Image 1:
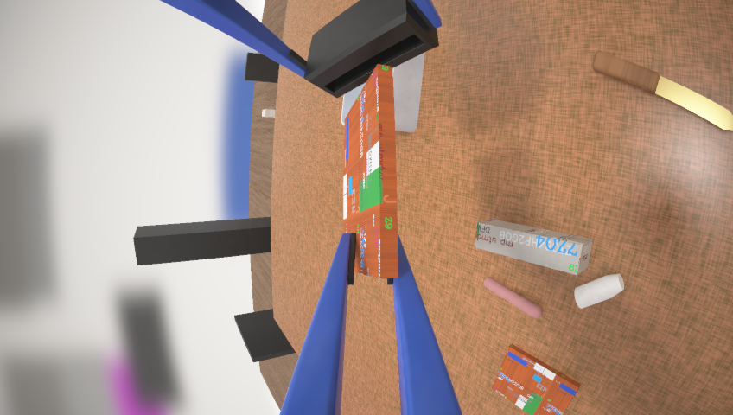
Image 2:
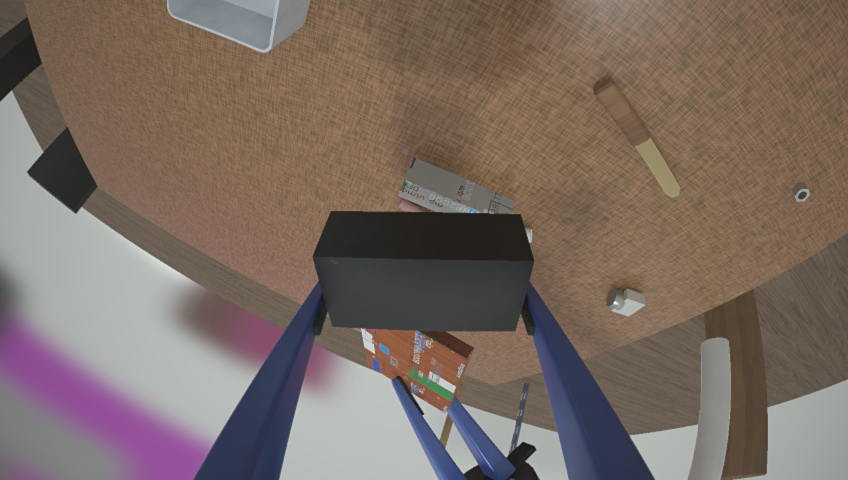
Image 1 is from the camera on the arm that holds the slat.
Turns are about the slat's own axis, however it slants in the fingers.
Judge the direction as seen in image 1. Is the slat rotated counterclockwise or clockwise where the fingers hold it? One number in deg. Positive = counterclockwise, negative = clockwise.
-17

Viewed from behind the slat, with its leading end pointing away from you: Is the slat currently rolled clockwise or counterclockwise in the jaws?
Clockwise

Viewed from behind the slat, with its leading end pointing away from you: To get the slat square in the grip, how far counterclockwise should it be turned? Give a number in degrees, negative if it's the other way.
17

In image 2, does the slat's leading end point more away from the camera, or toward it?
Toward
